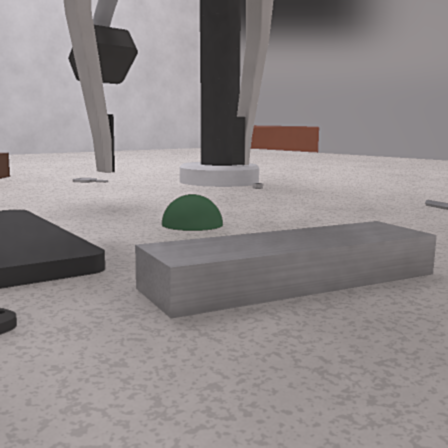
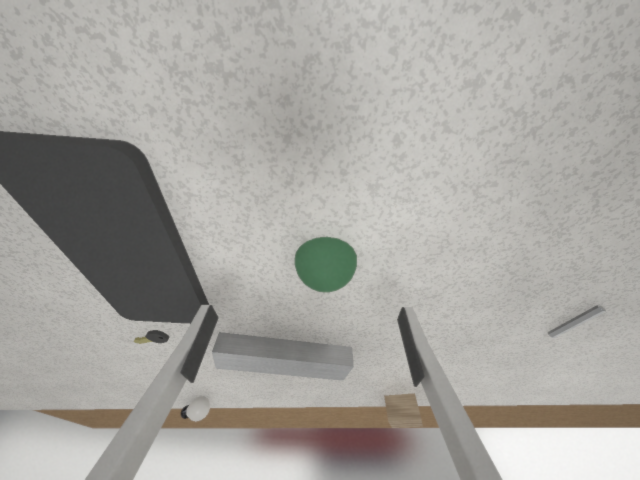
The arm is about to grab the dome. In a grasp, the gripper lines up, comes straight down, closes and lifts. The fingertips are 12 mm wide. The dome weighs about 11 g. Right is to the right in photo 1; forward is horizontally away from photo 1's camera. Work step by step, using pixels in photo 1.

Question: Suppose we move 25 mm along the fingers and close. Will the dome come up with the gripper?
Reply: Open fingertips: [111, 214] and [236, 200]
Their height above the table: 13 mm
Way in: clear.
The fingers overlap it by 7 mm from their tips.
They meet a corner or a slope.
That's too steep for friction to hold.
Answer: No.
